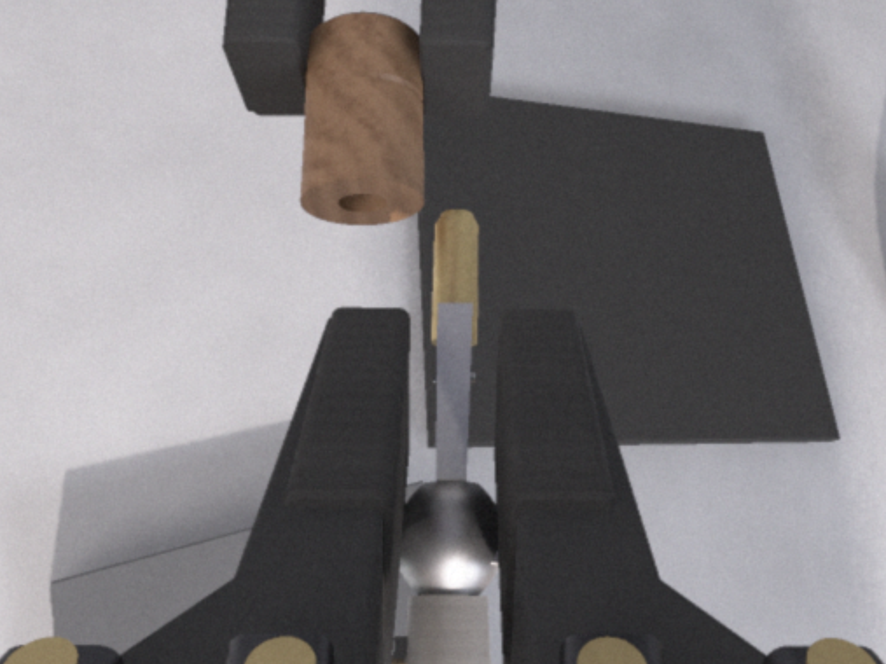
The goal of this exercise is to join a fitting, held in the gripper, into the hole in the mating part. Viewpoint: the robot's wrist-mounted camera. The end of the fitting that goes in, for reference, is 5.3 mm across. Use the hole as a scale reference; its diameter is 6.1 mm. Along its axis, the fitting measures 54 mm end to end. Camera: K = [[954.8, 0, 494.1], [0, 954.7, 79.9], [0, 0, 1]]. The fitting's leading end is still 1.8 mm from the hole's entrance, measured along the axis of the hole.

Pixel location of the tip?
(457, 215)

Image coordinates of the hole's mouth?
(362, 203)

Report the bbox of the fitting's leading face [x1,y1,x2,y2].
[441, 209, 472, 220]

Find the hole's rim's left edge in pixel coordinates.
(337, 203)

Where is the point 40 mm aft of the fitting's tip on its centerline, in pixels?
(449, 578)

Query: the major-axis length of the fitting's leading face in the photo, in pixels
31 px

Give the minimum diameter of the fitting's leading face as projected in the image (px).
11 px

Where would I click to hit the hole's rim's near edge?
(361, 193)

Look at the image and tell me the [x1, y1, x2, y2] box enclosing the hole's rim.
[337, 193, 386, 212]

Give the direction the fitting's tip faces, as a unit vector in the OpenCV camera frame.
[0.00, -0.87, 0.49]

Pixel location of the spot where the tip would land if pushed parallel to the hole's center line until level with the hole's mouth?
(456, 201)

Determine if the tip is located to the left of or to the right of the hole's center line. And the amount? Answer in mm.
Right, 11.7 mm
